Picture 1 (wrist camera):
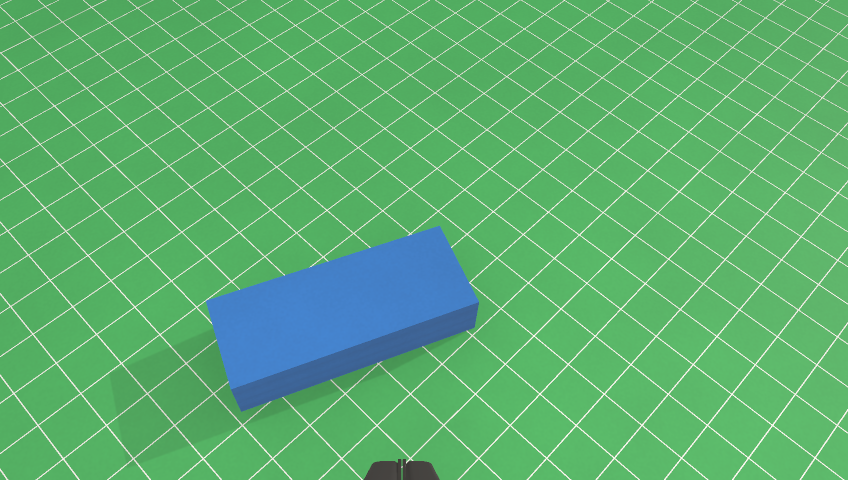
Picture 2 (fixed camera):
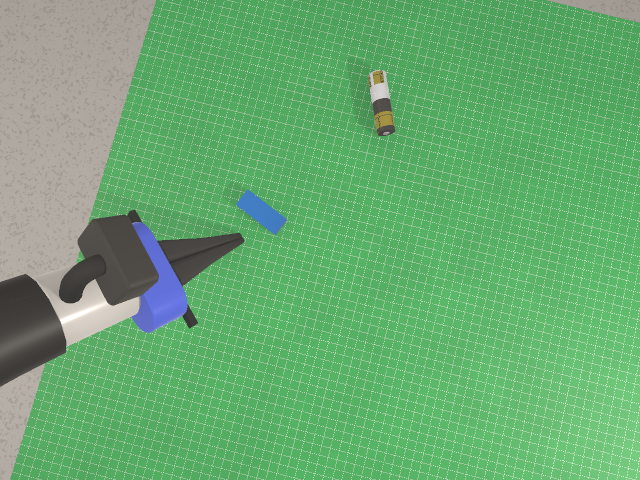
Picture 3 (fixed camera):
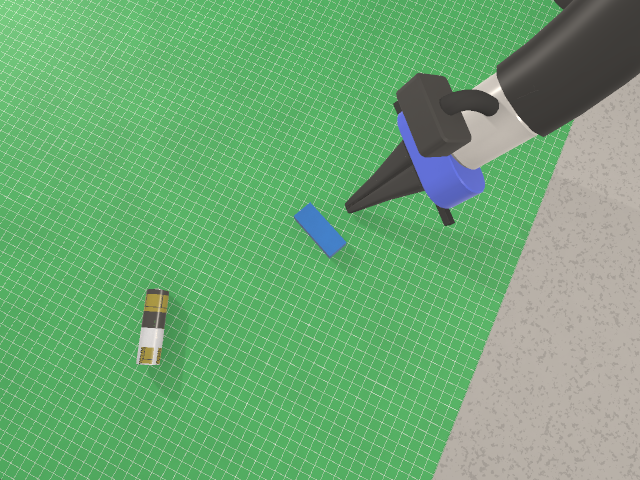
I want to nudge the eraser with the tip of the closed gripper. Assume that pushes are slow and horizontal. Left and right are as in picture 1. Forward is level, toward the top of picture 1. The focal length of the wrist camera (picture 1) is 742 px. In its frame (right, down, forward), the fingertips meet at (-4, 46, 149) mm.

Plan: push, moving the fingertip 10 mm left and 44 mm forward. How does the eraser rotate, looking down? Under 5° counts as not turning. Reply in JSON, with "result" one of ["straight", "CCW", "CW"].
{"result": "CCW"}

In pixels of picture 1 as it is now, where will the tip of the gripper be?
(360, 281)

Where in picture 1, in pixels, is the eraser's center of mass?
(344, 314)
